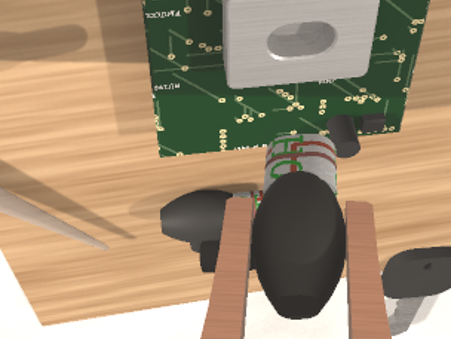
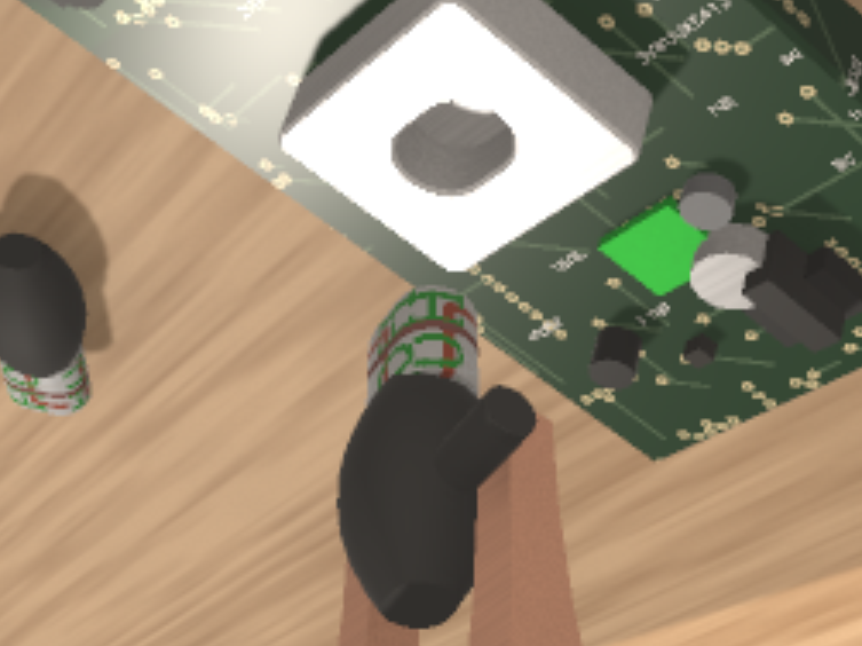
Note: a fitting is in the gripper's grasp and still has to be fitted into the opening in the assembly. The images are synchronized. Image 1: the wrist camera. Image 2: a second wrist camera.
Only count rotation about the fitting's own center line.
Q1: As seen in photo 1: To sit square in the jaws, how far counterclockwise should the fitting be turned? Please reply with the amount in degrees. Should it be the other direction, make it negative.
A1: -9.1

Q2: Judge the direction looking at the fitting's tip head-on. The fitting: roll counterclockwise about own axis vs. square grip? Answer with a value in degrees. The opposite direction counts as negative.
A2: -9.1

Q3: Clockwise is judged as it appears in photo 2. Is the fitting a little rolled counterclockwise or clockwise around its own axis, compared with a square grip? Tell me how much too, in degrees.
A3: 9.1° counterclockwise

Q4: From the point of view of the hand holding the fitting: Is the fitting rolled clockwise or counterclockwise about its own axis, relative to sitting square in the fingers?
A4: counterclockwise

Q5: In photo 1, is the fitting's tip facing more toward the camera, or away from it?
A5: away
